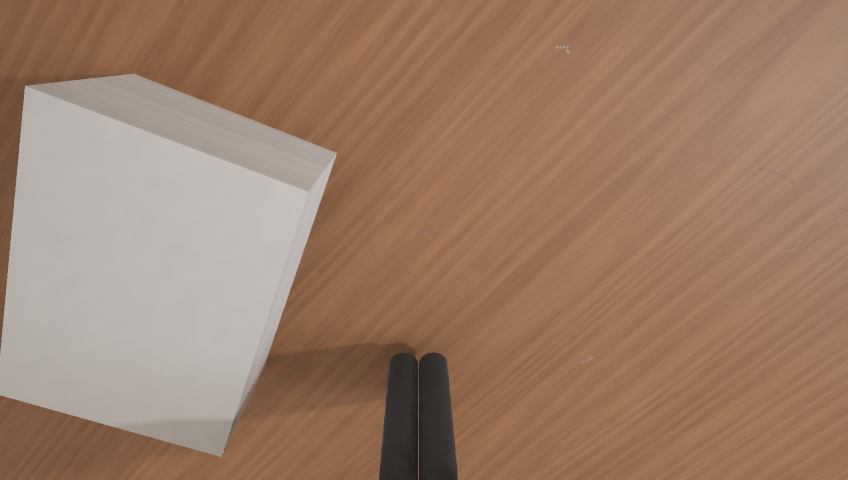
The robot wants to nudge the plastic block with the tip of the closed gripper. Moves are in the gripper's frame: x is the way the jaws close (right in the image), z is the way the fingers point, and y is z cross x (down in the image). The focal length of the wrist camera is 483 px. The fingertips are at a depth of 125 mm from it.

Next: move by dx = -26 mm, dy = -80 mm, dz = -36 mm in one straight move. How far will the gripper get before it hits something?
About 50 mm
